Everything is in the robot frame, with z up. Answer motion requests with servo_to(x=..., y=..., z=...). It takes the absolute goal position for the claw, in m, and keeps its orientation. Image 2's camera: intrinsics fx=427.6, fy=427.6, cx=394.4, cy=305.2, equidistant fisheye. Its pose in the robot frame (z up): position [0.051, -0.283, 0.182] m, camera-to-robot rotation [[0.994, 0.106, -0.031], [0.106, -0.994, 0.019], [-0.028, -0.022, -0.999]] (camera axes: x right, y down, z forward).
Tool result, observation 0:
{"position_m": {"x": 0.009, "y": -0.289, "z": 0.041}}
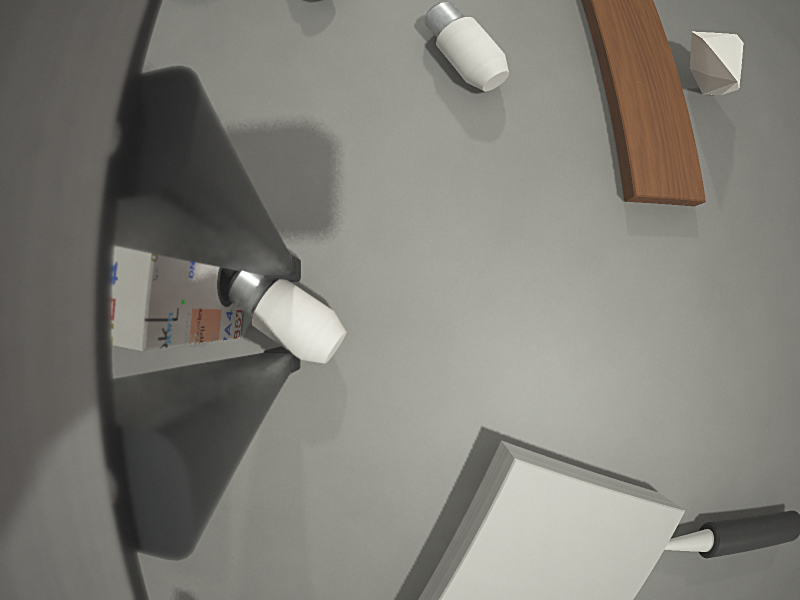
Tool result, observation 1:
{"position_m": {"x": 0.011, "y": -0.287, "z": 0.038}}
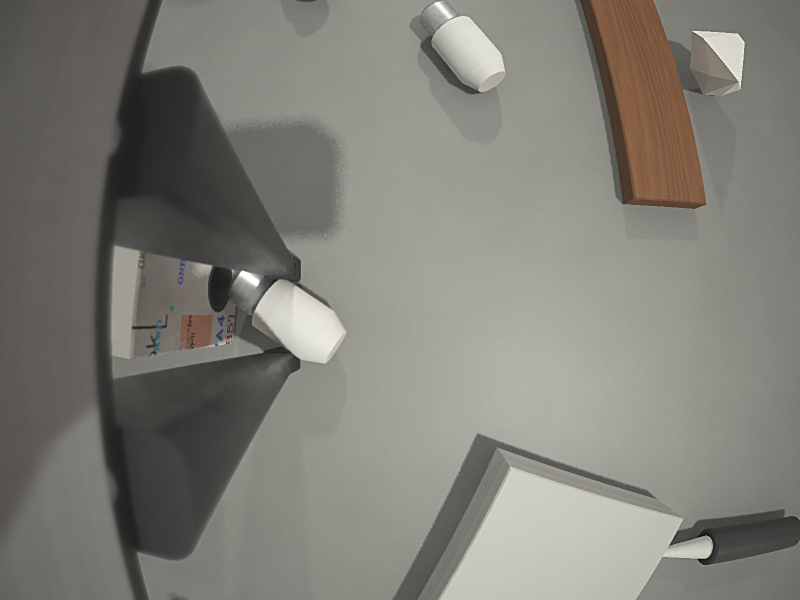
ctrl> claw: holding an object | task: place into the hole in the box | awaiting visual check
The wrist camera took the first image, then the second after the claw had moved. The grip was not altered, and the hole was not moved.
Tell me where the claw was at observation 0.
{"x": 0.009, "y": -0.289, "z": 0.041}
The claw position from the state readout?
{"x": 0.011, "y": -0.287, "z": 0.038}
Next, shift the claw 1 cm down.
servo_to(x=0.011, y=-0.287, z=0.028)
